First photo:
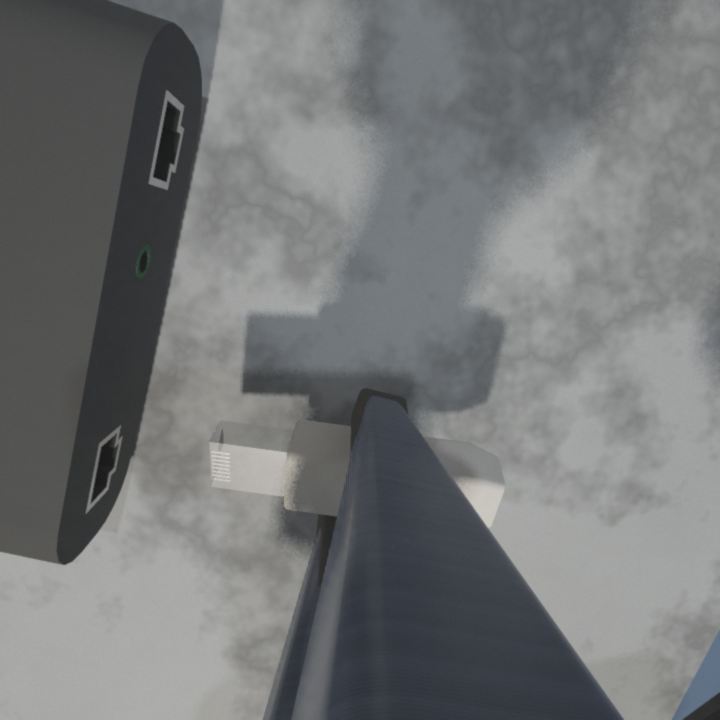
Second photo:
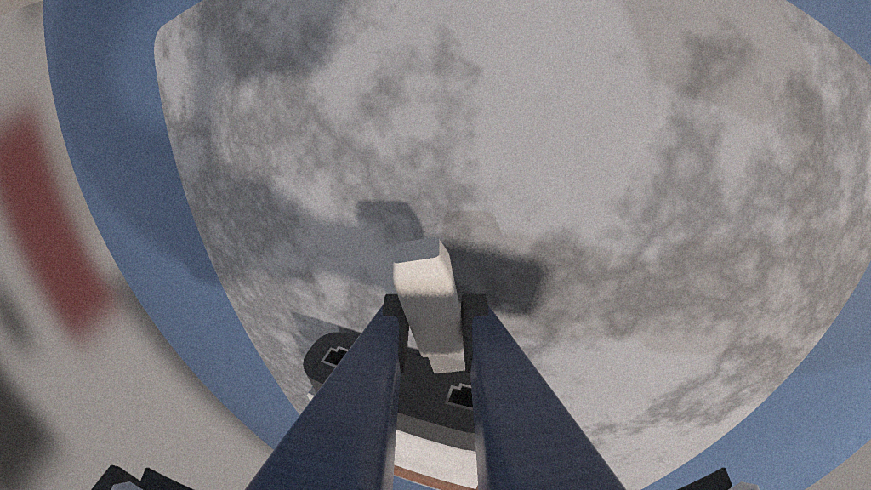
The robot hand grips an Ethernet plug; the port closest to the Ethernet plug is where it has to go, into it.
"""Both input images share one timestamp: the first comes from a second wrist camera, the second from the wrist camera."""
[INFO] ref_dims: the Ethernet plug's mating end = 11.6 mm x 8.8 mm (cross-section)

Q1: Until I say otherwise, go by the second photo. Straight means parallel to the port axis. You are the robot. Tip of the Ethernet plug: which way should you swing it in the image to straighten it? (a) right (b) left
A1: b
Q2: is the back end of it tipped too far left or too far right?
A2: left
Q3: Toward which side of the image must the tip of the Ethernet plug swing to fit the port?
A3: Left
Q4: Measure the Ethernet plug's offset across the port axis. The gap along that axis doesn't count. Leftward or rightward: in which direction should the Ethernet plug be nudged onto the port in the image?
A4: Rightward
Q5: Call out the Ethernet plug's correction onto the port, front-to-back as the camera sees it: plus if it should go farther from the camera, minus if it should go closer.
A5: -3 mm
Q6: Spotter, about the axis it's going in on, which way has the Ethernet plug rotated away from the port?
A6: Counterclockwise
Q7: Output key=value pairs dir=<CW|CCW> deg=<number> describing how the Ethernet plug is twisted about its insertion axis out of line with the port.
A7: dir=CCW deg=19
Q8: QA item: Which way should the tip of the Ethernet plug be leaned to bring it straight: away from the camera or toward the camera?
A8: The tip should be leaned 3° toward the camera.
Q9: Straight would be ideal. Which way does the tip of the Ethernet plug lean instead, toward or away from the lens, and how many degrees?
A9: Away from the lens, 3°
